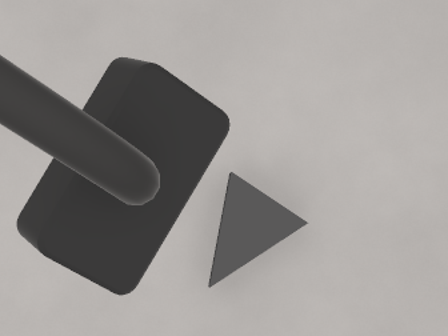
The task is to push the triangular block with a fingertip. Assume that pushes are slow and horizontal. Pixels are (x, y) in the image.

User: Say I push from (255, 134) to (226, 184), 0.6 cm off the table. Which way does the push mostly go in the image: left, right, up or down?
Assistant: down

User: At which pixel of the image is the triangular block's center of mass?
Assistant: (248, 227)

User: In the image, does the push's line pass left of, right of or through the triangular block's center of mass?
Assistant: Left of it

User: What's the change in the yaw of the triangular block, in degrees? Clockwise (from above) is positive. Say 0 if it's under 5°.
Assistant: -27
